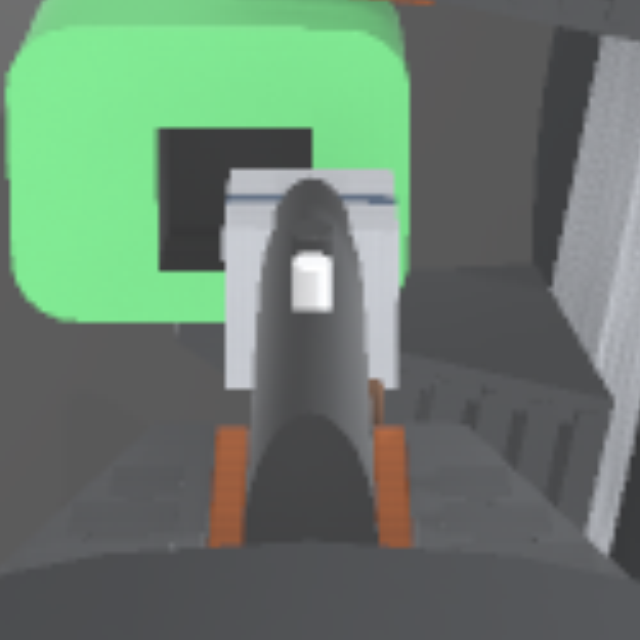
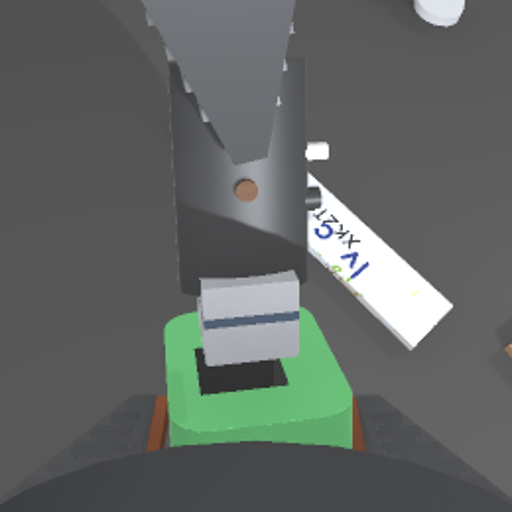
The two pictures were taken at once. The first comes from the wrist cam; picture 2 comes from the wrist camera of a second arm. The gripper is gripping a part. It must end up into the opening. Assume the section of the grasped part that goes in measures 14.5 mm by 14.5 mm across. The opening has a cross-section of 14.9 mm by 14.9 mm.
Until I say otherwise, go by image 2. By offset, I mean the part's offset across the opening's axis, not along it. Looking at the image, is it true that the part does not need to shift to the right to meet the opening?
Yes
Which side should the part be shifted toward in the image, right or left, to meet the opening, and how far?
Left, 1.3 mm
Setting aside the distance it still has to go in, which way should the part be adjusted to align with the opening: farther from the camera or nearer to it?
Farther
